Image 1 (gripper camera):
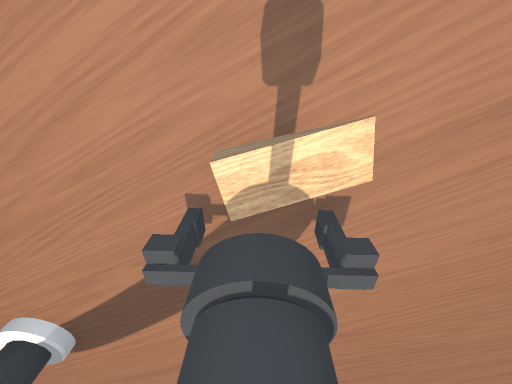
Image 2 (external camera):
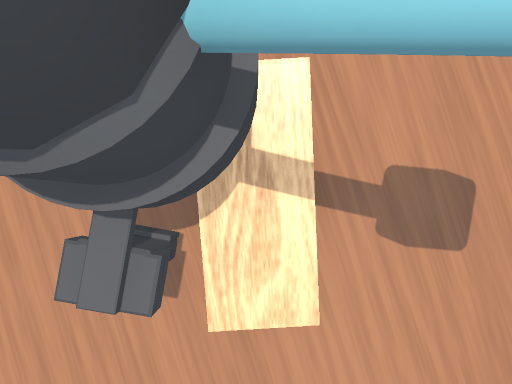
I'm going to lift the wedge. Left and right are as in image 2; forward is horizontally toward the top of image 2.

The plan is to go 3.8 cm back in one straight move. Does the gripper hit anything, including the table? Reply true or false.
true
